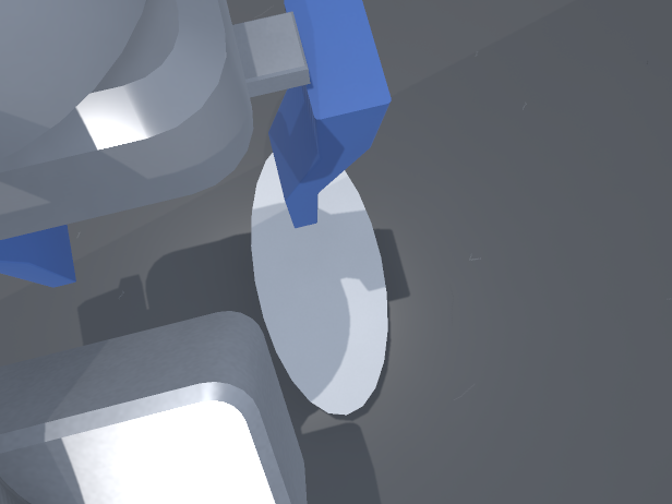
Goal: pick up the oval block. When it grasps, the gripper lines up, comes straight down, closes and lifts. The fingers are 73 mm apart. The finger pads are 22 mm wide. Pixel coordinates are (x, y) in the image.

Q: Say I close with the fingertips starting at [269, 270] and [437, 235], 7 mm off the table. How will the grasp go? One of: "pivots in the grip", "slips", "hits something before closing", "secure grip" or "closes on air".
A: hits something before closing
